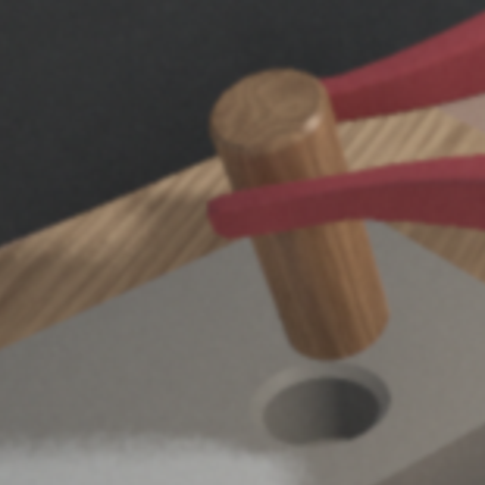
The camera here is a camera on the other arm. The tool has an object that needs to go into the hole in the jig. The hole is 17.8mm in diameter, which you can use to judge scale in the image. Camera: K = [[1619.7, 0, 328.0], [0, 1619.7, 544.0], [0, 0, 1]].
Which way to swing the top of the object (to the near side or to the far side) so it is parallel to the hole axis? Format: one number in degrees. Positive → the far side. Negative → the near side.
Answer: 11.8
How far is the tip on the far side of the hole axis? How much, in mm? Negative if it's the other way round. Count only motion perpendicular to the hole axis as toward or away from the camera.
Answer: 6
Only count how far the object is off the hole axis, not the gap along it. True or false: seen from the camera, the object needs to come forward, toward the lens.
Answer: True
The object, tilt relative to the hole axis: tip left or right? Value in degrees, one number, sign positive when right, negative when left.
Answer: 9.2
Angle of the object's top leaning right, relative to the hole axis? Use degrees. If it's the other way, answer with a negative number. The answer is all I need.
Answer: -9.2
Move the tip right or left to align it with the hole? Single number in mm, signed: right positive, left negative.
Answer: -4
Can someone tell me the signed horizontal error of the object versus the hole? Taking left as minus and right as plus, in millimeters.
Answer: +4 mm
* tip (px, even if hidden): [338, 324]
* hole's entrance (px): [320, 402]
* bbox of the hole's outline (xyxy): [261, 368, 379, 439]
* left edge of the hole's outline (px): [261, 408]
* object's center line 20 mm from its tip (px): [306, 227]
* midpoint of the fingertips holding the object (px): [214, 169]
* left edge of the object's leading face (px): [291, 334]
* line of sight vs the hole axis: 53.5 degrees
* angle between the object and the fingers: 90.0 degrees
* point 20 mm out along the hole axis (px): [308, 289]
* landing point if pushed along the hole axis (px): [343, 377]
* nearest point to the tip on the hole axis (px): [314, 348]
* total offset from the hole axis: 7 mm
